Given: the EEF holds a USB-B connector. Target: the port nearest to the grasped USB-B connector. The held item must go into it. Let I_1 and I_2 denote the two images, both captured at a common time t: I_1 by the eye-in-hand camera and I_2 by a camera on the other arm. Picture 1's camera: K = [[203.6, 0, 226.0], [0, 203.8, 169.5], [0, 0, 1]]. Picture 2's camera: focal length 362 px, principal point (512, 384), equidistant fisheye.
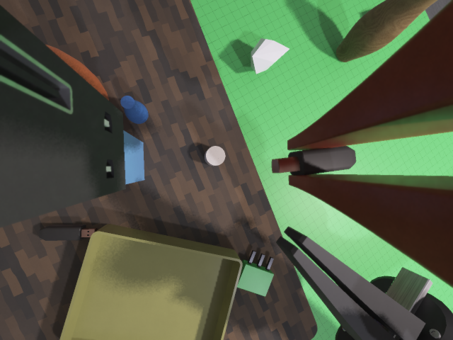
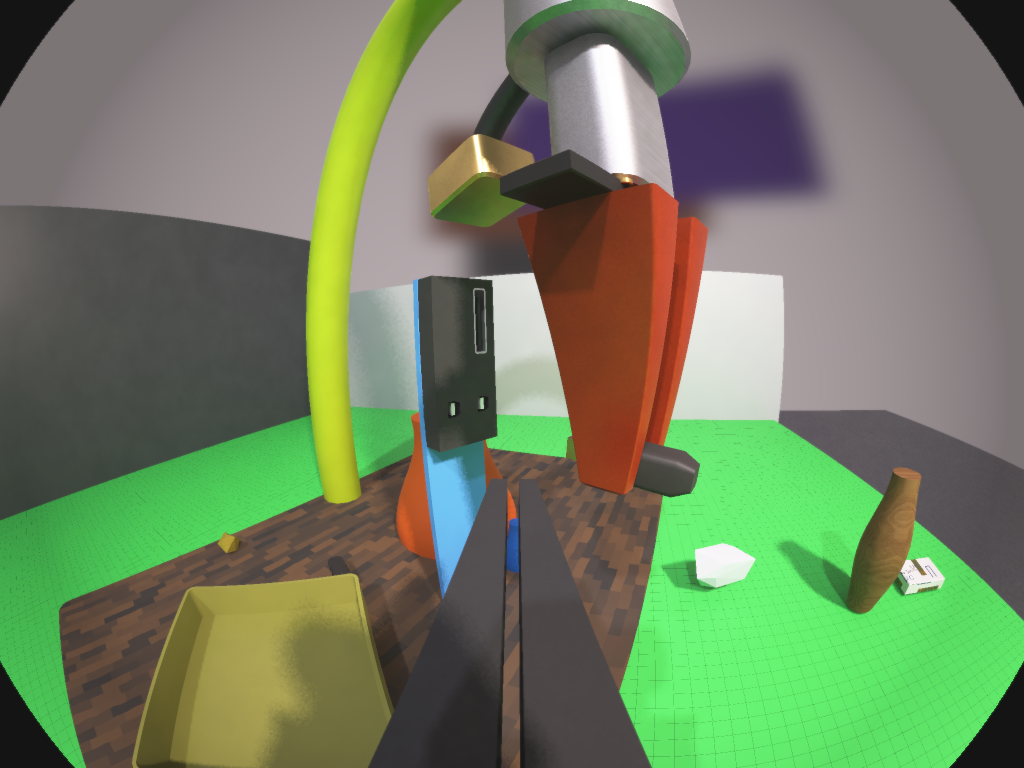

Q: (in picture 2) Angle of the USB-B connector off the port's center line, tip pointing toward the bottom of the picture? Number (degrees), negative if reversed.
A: -2
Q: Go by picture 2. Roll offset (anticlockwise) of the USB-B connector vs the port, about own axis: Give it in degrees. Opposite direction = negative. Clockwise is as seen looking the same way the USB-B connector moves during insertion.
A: 0
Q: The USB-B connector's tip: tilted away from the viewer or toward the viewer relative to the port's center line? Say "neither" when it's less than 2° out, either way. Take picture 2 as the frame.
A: Toward
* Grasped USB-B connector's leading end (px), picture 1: (274, 166)
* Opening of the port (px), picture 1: (110, 168)
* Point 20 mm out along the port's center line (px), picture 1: (158, 167)
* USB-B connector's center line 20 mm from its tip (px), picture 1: (308, 162)
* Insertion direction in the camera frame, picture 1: [-0.98, 0.04, -0.19]
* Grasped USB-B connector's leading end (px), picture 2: (571, 444)
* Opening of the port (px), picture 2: (454, 409)
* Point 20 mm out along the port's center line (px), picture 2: (477, 415)
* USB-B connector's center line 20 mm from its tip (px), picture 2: (619, 458)
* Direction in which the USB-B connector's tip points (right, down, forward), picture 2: [-0.75, -0.15, 0.64]
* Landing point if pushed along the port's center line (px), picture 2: (452, 414)
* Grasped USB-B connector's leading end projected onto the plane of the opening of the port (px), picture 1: (112, 171)
